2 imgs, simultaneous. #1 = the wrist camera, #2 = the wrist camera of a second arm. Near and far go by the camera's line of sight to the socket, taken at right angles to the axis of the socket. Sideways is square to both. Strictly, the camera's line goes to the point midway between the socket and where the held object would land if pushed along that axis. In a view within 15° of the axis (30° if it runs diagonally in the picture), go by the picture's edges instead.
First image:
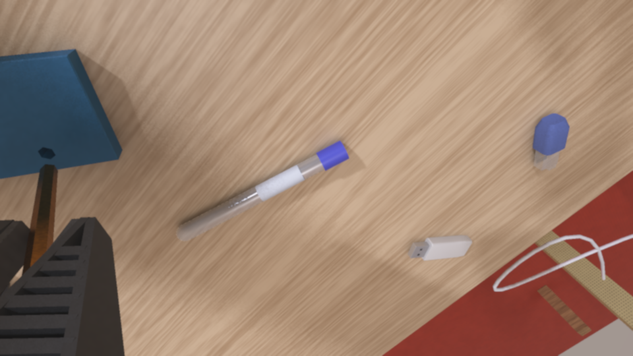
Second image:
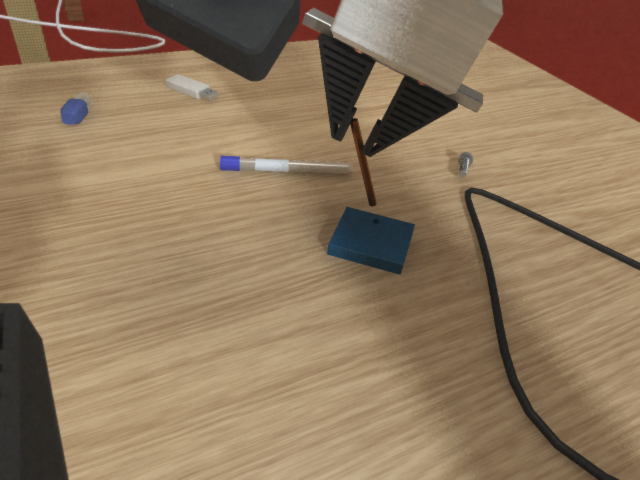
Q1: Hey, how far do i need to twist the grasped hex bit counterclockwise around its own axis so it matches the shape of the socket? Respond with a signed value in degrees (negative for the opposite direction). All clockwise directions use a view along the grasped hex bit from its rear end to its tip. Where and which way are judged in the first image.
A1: -1
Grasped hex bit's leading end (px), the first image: (49, 169)
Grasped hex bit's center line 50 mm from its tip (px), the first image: (39, 250)
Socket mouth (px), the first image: (46, 153)
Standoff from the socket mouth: 1.1 cm
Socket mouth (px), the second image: (376, 221)
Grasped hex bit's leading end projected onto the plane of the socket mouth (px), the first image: (60, 153)
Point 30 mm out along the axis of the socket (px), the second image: (384, 182)
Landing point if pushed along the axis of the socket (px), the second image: (370, 218)
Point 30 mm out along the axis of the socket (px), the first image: (8, 203)
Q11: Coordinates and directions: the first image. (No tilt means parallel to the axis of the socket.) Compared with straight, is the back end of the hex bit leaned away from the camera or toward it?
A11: Toward the camera
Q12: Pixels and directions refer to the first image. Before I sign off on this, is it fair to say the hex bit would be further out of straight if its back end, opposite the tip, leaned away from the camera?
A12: No
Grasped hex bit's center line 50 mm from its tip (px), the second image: (357, 134)
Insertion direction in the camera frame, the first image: [-0.27, -0.56, 0.78]
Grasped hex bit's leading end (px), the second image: (373, 204)
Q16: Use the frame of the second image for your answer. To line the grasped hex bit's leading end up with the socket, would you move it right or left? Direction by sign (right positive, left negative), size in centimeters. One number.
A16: 0.4
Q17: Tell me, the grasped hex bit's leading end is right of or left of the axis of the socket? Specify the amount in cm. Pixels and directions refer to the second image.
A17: Left, 0.4 cm
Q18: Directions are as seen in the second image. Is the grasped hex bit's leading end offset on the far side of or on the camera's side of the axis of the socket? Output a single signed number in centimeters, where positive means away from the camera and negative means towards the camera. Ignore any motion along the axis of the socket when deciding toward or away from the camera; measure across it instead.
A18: 0.1
